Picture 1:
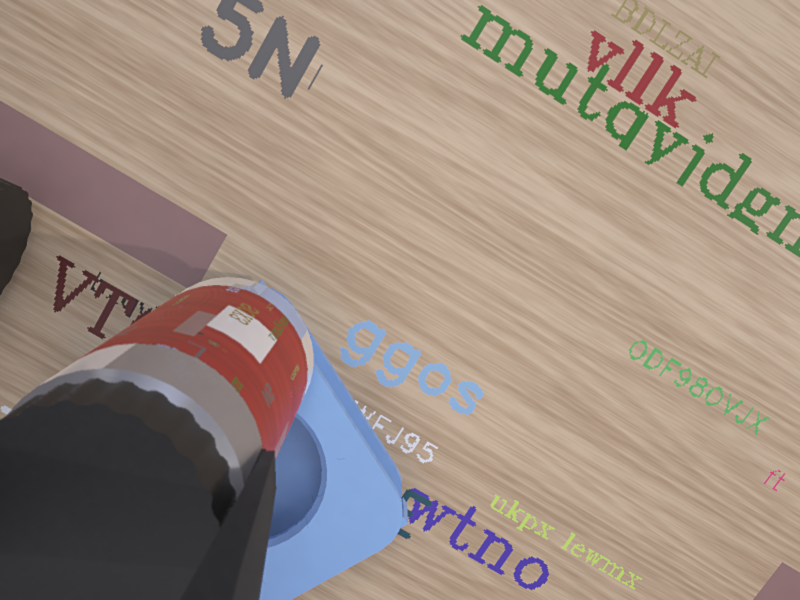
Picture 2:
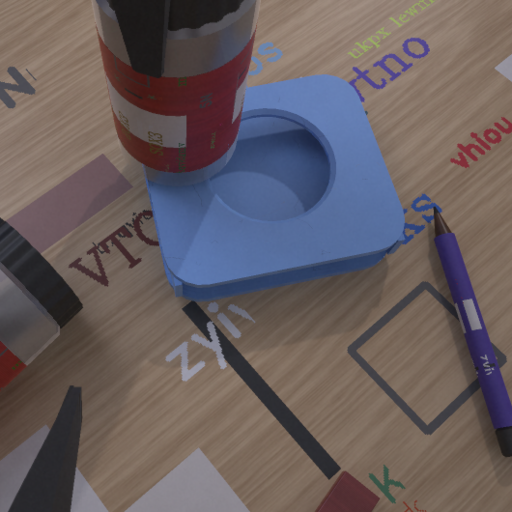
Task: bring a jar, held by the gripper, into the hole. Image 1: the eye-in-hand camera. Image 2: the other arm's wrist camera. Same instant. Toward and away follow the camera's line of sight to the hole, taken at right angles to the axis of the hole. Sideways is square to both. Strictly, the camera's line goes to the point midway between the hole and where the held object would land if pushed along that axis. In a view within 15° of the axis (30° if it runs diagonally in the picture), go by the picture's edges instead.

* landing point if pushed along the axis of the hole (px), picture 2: [177, 137]
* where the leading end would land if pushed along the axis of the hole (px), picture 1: [235, 353]
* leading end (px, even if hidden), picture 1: [234, 355]
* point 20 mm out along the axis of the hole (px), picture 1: [229, 500]
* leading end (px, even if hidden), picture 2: [177, 134]
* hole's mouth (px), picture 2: [269, 163]
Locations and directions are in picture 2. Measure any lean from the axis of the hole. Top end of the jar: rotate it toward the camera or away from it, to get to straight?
Away
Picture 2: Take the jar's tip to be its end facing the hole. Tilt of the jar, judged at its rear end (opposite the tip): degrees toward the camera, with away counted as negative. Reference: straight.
3°
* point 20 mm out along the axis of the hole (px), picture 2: [275, 137]
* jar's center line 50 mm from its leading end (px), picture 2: [176, 61]
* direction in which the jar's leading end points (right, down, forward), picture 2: [0.01, 0.33, 0.94]
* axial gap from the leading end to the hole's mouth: 2.6 mm
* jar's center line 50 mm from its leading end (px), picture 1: [185, 412]
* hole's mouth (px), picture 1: [242, 473]
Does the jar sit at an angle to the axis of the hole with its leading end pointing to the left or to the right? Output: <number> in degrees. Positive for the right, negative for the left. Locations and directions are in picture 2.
-1
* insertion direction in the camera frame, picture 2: [0.02, 0.37, 0.93]
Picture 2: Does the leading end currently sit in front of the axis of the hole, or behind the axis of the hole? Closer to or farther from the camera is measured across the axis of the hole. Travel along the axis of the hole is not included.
behind
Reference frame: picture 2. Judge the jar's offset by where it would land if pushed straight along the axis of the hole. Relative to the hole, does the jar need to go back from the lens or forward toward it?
Forward toward the lens, 8.9 mm.
